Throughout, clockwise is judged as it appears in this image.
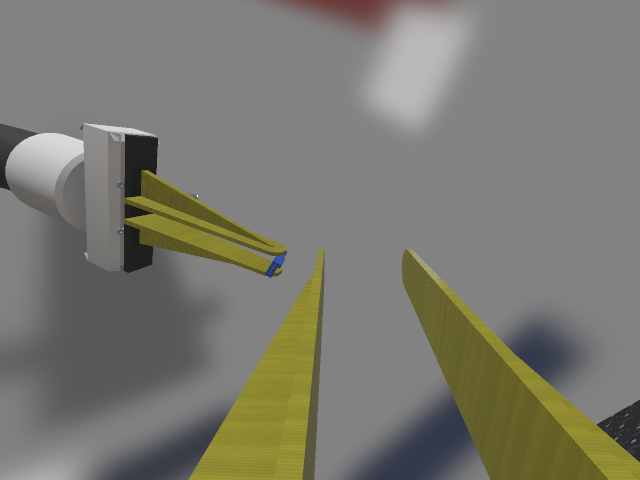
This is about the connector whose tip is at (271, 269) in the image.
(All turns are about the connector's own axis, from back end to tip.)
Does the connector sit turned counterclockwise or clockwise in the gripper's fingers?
clockwise
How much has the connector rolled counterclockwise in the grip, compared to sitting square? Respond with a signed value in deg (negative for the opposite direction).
-20
